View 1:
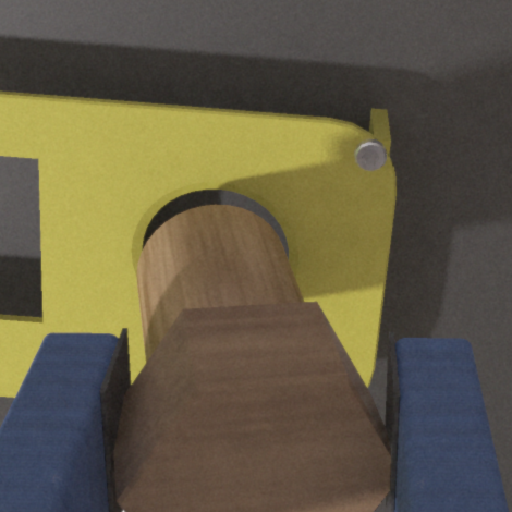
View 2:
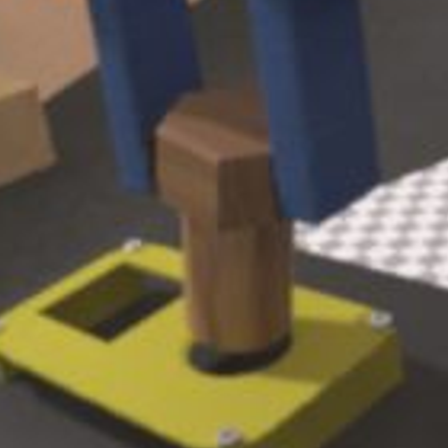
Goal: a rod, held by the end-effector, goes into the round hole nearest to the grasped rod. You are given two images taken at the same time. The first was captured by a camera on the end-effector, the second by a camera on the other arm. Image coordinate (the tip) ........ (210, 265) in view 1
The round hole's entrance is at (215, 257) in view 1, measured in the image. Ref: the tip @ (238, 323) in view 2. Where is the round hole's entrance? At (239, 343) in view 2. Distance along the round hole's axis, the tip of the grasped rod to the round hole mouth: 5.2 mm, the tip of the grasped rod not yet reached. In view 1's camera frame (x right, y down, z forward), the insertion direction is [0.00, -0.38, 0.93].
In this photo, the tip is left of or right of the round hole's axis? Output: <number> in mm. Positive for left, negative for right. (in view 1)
0
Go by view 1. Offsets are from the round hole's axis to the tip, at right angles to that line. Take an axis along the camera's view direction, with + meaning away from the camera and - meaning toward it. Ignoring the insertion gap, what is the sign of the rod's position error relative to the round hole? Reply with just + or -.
-
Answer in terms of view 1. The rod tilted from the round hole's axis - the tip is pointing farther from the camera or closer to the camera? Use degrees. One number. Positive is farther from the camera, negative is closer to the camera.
4
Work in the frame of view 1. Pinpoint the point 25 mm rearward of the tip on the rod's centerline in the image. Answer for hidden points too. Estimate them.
(230, 346)
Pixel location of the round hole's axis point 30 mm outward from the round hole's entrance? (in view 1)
(193, 356)
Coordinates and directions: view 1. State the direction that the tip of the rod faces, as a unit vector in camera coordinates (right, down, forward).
[-0.23, -0.36, 0.90]
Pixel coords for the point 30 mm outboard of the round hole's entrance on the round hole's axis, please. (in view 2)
(215, 236)
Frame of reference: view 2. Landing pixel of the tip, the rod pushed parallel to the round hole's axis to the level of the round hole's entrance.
(242, 341)
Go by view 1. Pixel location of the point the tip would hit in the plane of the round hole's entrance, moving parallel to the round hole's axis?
(214, 251)
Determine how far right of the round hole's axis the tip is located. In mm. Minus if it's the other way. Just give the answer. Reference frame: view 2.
1
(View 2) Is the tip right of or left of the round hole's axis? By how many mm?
1 mm right
